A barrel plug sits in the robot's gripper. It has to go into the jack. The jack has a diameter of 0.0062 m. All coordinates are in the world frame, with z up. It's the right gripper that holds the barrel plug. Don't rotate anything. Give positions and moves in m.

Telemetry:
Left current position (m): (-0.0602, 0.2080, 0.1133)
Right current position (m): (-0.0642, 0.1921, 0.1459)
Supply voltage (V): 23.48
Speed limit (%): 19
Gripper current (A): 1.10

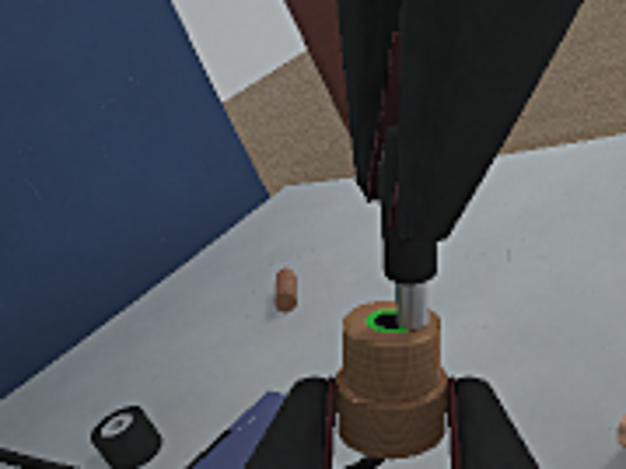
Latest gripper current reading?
1.10 A

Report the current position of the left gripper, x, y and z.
(-0.0602, 0.2080, 0.1133)
